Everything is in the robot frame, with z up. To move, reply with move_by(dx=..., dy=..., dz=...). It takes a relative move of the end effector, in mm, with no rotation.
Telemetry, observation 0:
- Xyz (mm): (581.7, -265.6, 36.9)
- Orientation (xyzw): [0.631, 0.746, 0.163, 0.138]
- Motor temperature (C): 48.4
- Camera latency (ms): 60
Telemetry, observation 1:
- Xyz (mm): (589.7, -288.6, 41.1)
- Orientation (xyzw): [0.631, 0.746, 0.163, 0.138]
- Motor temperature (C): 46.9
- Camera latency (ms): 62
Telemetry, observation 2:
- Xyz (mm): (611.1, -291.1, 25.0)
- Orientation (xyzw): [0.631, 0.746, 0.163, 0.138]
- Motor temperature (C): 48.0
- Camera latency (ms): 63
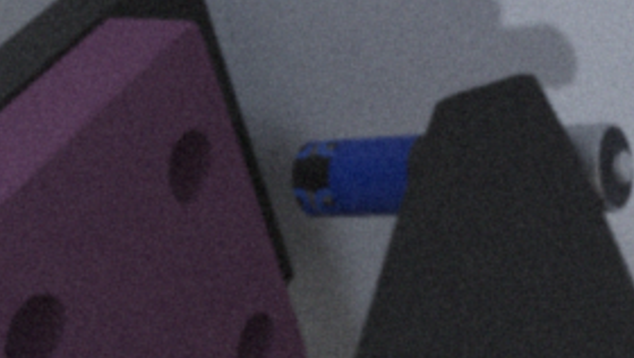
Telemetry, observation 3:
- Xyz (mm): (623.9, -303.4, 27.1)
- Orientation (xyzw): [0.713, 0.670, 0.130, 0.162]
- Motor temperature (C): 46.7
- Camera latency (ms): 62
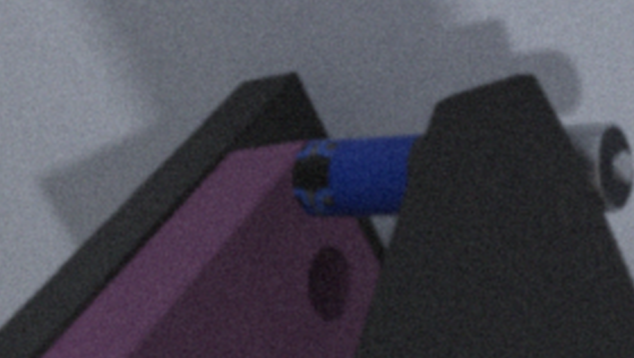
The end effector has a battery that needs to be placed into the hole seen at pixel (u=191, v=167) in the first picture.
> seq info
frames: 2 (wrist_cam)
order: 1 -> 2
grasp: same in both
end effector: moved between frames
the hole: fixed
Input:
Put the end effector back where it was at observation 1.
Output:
move_by(dx=-34.2, dy=14.8, dz=14.0)
